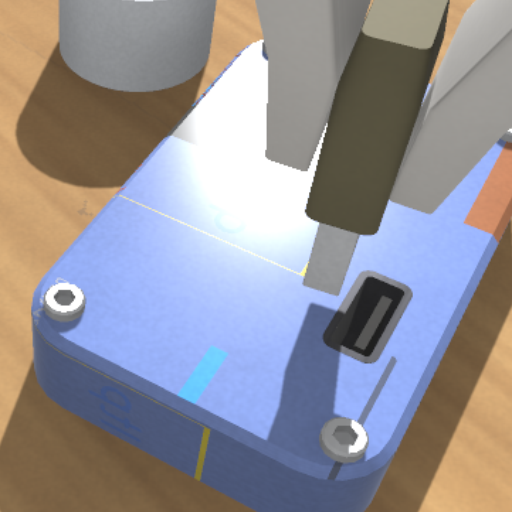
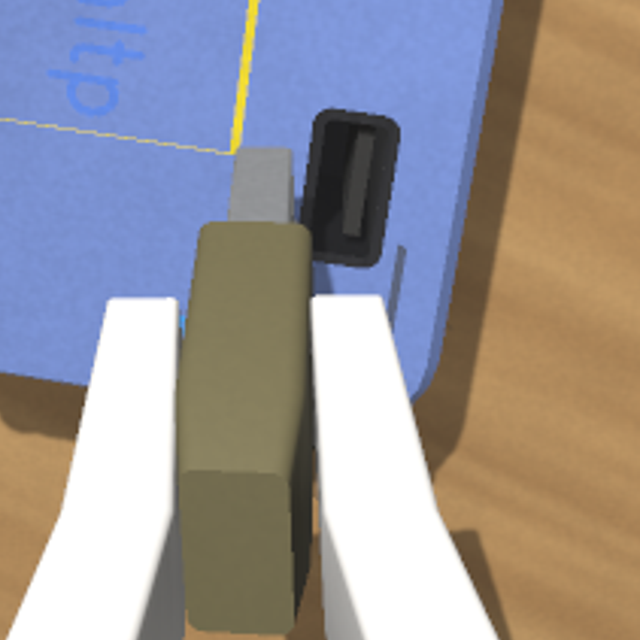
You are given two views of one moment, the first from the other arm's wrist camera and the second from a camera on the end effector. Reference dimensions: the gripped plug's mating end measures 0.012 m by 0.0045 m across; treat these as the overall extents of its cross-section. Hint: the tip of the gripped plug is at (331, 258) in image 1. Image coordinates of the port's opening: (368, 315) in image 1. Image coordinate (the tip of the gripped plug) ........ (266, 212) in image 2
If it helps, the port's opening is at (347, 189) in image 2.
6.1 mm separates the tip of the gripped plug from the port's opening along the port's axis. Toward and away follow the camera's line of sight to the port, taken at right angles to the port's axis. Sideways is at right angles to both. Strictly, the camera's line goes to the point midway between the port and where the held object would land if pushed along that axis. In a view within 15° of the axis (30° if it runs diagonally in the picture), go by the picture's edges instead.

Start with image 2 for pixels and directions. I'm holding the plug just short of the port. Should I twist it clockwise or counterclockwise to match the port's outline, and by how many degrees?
Clockwise, 9 degrees.
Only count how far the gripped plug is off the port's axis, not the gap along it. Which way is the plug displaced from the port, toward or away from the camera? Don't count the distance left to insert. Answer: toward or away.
toward
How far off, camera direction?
1.2 mm too close to the camera.
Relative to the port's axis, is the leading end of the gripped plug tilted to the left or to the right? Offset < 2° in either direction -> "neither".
neither
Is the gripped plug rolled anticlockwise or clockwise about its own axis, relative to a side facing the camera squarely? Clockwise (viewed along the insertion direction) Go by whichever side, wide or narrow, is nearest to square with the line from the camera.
Anticlockwise
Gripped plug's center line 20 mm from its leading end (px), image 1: (369, 135)
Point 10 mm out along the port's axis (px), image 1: (387, 262)
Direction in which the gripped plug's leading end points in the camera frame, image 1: [0.00, 0.64, 0.77]
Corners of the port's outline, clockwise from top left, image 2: (326, 118), (389, 127), (368, 259), (306, 249)
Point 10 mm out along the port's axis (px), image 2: (347, 261)
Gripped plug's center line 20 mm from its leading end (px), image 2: (252, 377)
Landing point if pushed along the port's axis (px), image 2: (270, 170)
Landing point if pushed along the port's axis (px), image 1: (322, 290)
